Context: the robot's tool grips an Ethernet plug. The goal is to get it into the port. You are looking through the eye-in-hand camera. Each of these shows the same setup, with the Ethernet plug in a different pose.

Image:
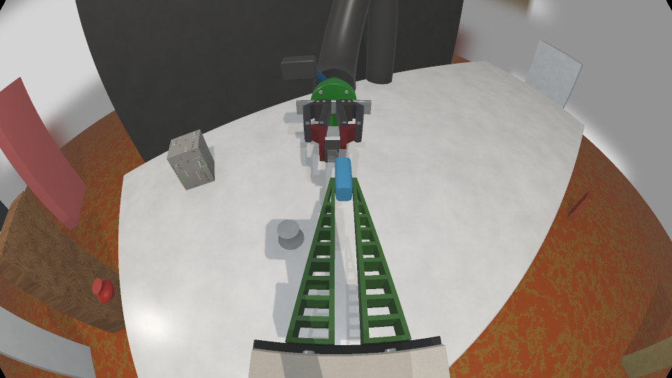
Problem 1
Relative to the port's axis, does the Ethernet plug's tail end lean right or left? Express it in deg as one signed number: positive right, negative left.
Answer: 0

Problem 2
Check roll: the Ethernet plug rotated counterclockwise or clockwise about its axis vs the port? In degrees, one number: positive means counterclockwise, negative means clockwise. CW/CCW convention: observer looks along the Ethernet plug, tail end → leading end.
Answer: 0
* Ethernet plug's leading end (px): [342, 154]

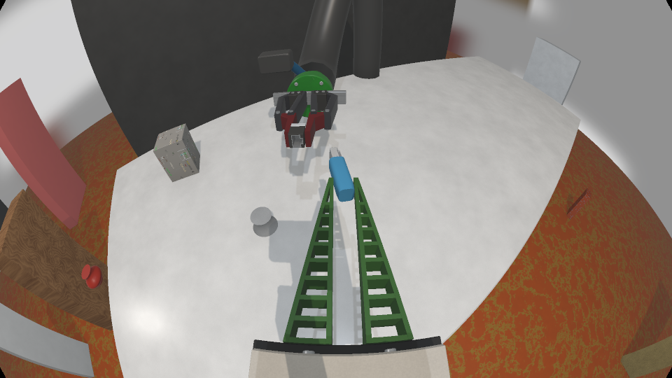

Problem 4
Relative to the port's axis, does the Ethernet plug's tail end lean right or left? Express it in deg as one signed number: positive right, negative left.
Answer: +12

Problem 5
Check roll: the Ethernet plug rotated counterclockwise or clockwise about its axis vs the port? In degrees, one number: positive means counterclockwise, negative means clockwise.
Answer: -2
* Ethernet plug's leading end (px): [333, 152]

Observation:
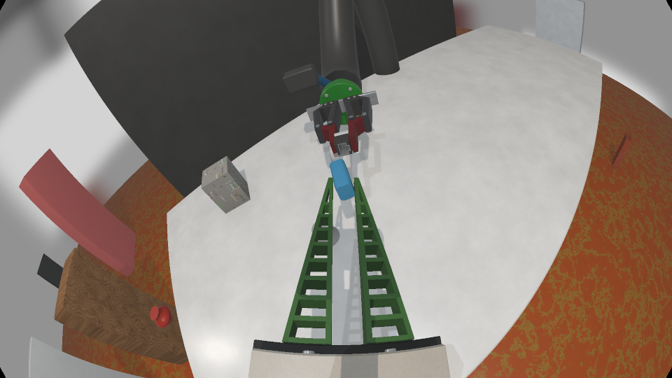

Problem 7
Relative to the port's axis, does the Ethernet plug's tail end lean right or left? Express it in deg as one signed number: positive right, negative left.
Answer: +8

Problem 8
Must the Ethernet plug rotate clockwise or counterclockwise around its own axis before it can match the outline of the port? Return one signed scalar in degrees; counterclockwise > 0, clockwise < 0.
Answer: -4
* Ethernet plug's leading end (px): [336, 159]

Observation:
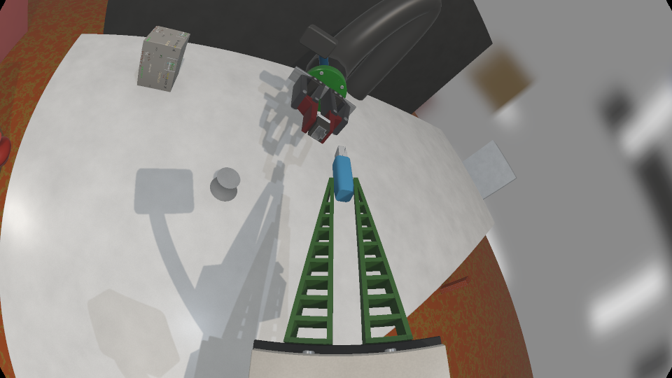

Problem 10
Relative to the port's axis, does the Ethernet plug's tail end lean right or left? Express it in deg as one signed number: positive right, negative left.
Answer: +3

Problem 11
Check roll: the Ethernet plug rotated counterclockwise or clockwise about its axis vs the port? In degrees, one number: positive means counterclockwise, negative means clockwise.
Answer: +21
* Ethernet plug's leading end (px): [340, 151]

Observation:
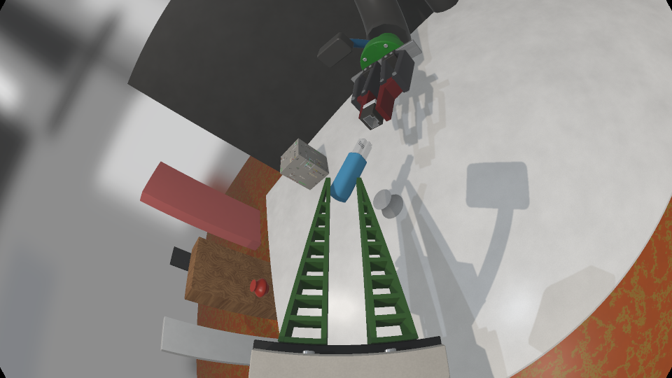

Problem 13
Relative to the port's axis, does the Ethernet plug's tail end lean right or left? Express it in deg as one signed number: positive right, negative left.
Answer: -13

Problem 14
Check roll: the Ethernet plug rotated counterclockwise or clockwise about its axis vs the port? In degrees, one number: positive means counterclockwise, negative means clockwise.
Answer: -11
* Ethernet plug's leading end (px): [365, 142]

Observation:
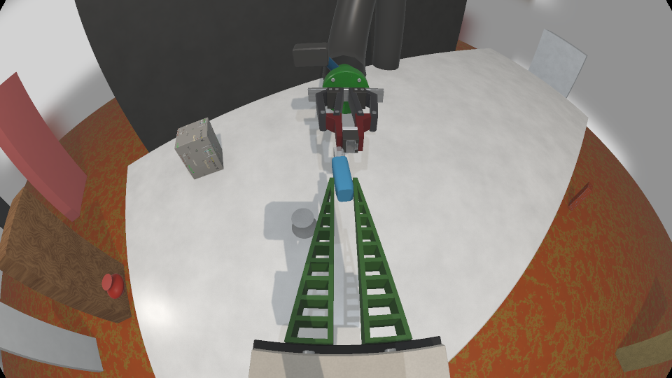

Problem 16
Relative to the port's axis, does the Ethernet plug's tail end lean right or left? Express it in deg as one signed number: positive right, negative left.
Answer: +6

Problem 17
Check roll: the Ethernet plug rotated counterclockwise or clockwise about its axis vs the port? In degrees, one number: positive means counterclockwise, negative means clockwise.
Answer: 0
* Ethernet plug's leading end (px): [337, 151]
